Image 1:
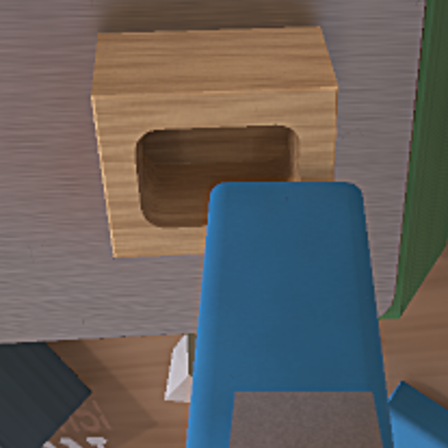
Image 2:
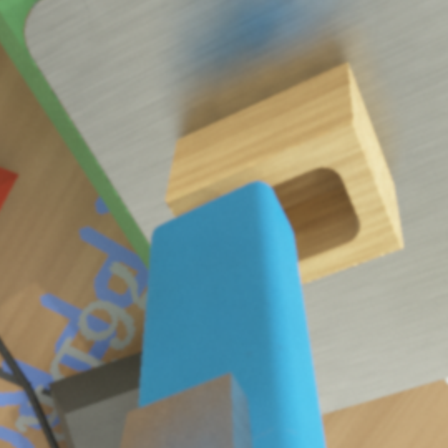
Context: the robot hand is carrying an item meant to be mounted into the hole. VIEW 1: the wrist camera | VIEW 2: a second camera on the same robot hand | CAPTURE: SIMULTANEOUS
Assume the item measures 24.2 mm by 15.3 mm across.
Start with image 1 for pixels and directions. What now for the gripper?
Swing the item's tail end 5 deg right, pivoting on its tip. Move the item 9.6 mm left and 6.7 mm closer to the camera. Then slide it straight in.
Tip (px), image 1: (286, 225)
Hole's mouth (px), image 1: (219, 178)
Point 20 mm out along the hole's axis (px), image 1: (225, 247)
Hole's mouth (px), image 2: (285, 225)
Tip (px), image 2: (222, 237)
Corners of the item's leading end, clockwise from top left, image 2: (145, 231), (265, 175), (298, 243), (184, 293)
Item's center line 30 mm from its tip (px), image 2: (226, 336)
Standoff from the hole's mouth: 5.6 mm
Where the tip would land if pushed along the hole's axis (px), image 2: (224, 221)
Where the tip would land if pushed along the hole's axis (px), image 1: (283, 207)
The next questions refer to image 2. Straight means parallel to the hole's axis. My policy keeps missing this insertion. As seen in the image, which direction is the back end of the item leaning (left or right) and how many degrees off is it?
Right, 4 degrees
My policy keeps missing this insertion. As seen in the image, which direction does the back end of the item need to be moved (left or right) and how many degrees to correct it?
Left, 4 degrees
